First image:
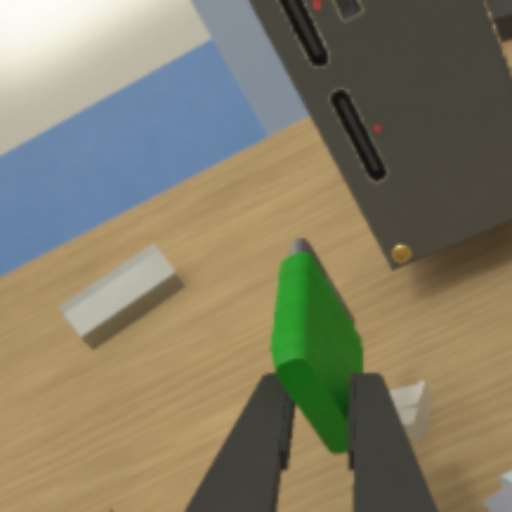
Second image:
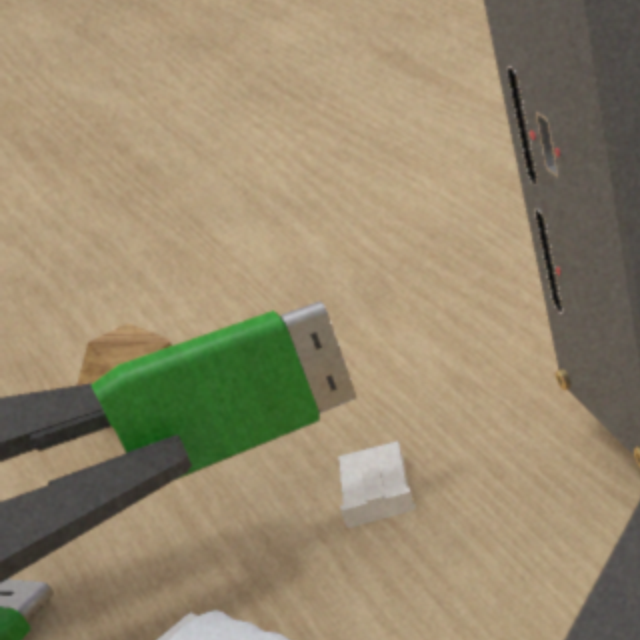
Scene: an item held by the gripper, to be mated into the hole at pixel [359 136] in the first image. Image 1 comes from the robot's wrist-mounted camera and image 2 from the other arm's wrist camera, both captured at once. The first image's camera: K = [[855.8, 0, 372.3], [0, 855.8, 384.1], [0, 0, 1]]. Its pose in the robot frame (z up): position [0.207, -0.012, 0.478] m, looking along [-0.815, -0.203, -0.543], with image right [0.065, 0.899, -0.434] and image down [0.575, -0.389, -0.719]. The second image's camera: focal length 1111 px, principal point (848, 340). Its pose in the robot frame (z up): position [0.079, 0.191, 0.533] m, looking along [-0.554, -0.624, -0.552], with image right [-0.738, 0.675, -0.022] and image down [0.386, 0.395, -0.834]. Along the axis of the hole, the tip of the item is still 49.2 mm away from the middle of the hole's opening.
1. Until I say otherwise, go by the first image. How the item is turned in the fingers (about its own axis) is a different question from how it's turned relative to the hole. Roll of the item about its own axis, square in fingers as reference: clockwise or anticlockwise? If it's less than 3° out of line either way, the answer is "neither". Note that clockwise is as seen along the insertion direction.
Anticlockwise
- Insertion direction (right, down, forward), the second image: [0.78, -0.36, 0.51]
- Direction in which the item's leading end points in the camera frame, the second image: [0.77, -0.38, 0.51]

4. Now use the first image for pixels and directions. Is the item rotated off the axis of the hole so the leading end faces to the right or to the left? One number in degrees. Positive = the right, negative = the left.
-1

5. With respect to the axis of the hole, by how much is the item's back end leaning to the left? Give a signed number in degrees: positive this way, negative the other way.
-1
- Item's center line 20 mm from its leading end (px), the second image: (251, 384)

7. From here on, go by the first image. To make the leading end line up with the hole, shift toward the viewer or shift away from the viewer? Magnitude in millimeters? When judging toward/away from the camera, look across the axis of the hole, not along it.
18.5 mm toward
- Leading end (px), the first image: (323, 284)
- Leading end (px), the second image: (339, 350)
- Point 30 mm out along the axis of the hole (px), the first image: (358, 181)
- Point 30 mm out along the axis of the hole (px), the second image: (430, 304)
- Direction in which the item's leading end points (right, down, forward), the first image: [-0.03, -0.61, 0.80]

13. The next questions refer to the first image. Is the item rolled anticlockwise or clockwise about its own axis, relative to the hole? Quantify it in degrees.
0°
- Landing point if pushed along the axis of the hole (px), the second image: (531, 282)
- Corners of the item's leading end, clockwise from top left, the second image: (318, 298), (325, 306), (358, 401), (352, 392)
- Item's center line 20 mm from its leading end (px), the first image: (321, 330)
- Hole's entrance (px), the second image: (549, 262)

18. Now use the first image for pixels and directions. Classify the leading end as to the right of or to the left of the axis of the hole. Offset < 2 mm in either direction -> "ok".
Left
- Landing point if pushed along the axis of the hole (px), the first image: (330, 197)
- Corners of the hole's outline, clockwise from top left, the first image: (327, 95), (345, 86), (389, 176), (372, 183)
